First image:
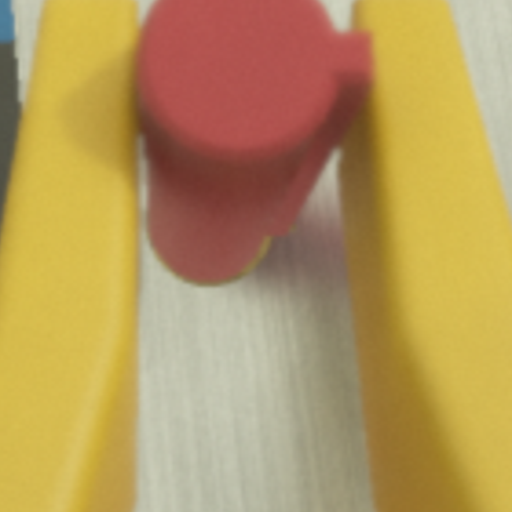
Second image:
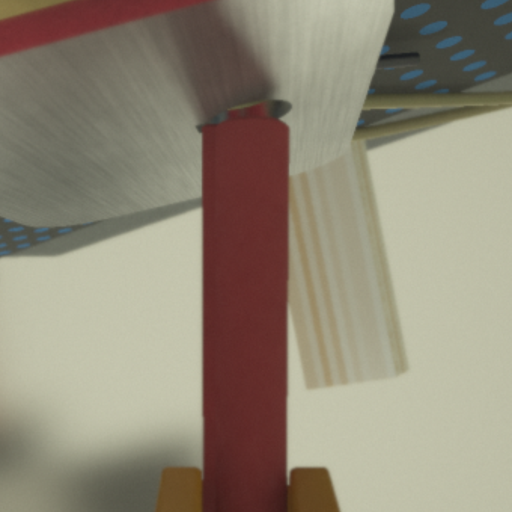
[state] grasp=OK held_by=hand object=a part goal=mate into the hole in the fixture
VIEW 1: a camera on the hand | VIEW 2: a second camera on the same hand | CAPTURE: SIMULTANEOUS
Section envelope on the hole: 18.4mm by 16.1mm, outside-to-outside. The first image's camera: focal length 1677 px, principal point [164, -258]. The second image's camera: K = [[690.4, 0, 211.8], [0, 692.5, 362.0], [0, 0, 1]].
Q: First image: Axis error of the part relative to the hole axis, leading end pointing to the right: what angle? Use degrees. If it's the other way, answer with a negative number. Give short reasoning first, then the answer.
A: Leading end at [206, 221]
50 mm back along its center line: [219, 156]
If it were straight, that would be at [110, 170]
The difference has a component of 106.4 px to the right
At about 10.53 px/mm, that's 106.4 / 10.53 = 10.1 mm
Its rear end leans asin(10.1 / 50) = 12° that way, so its leading end points to the left
=> -12

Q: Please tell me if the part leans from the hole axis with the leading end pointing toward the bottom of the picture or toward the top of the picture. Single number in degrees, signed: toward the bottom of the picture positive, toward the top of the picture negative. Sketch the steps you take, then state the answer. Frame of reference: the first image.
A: Leading end at [206, 221]
50 mm back along its center line: [219, 156]
If it were straight, that would be at [110, 170]
The difference has a component of 12.7 px toward the top of the picture
At about 10.92 px/mm, that's 12.7 / 10.92 = 1.2 mm
Its rear end leans asin(1.2 / 50) = 1° that way, so its leading end points toward the bottom of the picture
=> +1

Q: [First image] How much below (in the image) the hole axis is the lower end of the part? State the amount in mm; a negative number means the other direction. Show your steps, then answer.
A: Leading end at [206, 221], hole at [209, 218]
Gap along the axis ≈ 1.9 mm
Pushed straight in, it lands at [209, 223]
Its miss has a component of 5.0 px toward the bottom of the picture
Scale that way ≈ 8.47 px/mm
Offset = 5.0 / 8.47 = 0.6 mm
=> +0.6

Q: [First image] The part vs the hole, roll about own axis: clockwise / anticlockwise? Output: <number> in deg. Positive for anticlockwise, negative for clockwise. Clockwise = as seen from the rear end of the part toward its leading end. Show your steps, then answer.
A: Across its leading end, its midline runs from [144, 221] to [268, 221]
Matched to the hole, that would run from [145, 229] to [268, 214]
So it's rolled about 7° clockwise
=> -7
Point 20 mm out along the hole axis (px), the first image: [176, 200]
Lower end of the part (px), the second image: [251, 125]
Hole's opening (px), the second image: [250, 116]
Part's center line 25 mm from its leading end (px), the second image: [251, 260]
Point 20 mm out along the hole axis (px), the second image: [271, 221]
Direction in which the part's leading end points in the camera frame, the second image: [0.00, -1.00, -0.06]
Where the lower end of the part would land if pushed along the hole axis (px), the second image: [249, 115]

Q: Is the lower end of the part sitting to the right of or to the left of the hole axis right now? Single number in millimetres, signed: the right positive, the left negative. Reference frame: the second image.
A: 0.0
